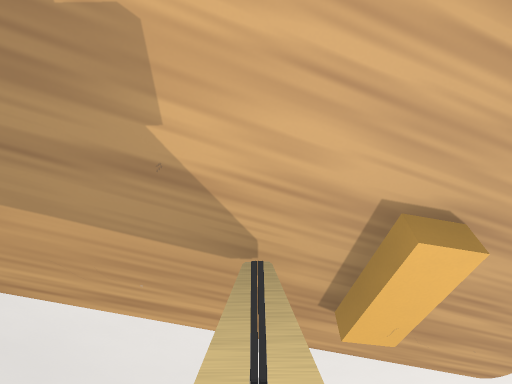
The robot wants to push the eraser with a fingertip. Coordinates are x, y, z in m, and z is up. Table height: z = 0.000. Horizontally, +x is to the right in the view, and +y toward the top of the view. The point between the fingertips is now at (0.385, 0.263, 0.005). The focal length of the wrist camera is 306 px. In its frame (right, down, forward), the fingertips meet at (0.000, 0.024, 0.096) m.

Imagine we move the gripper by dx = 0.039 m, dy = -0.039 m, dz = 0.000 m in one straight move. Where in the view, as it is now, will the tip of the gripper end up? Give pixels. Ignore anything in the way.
(357, 332)

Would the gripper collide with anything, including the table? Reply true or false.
true
